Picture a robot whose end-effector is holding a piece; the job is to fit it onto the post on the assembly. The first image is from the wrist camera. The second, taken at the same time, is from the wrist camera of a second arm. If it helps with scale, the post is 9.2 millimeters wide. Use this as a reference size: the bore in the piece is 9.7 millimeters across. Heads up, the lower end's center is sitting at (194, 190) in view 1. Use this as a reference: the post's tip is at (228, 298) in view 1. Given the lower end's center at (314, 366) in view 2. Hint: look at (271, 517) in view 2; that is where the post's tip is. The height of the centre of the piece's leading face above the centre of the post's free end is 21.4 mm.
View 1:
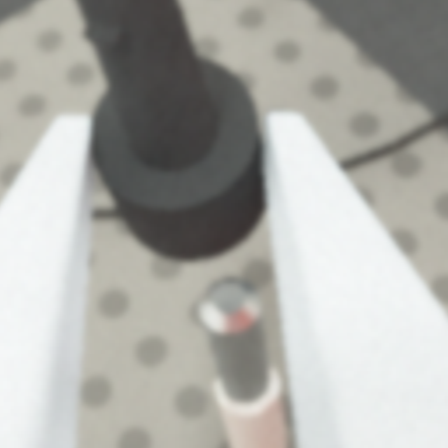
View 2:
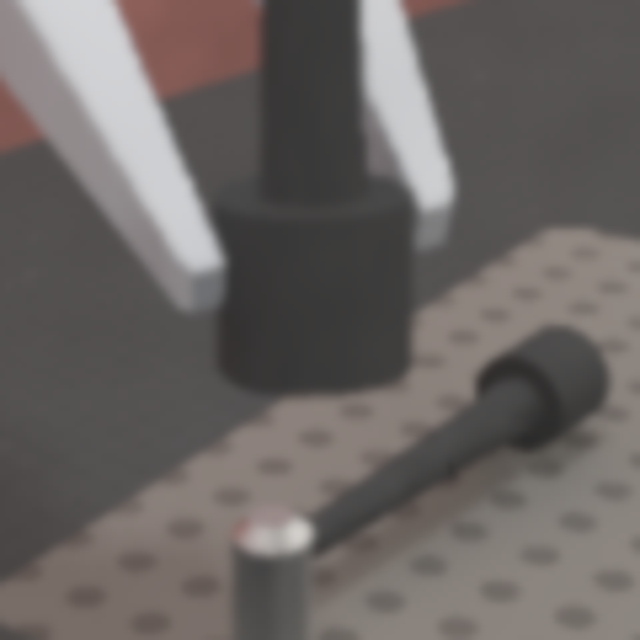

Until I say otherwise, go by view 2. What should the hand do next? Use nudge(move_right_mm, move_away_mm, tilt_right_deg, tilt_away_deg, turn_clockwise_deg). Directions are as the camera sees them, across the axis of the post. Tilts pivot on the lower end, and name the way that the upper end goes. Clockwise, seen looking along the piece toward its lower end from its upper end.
nudge(-4.6, 5.0, 1, -7, 0)
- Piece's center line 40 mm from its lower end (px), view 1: (140, 36)
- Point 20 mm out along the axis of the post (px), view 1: (215, 234)
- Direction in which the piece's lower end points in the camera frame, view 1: [0.14, 0.41, 0.90]
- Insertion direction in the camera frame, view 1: [0.12, 0.52, 0.84]
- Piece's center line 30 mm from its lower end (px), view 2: (312, 80)
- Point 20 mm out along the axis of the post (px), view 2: (271, 358)
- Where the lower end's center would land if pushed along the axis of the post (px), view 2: (312, 540)
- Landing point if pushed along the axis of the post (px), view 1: (210, 262)

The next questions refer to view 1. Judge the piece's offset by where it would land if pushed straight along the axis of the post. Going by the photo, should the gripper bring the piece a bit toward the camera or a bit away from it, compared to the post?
A bit toward the camera, 7 mm.

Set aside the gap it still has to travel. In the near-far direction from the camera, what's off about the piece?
It's too far from the camera.
